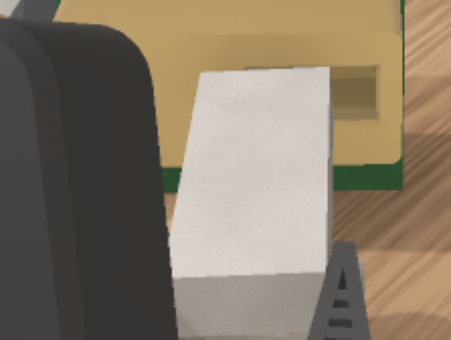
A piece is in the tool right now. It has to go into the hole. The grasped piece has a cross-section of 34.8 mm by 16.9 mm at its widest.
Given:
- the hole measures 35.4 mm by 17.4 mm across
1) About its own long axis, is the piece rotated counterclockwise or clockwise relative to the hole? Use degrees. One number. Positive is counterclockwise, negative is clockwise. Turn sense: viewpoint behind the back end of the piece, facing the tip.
2
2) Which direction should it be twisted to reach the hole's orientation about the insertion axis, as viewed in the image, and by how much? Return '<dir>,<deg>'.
clockwise,2
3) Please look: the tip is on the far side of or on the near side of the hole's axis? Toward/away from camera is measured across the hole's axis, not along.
near side
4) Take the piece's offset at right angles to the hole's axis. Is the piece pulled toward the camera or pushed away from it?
pulled
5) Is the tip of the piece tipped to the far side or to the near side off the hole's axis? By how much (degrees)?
0°
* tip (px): (268, 96)
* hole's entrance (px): (313, 96)
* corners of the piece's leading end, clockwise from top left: (200, 72), (329, 66), (333, 119), (208, 125)
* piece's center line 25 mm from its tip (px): (263, 147)
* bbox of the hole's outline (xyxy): [248, 68, 376, 123]
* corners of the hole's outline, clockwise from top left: (248, 69), (376, 68), (376, 121), (252, 123)
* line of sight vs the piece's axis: 31°
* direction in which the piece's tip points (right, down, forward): [-0.01, -0.61, 0.79]
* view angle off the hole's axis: 32°
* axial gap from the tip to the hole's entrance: 8.3 mm
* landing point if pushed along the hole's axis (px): (269, 80)
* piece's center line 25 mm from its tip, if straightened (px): (262, 148)
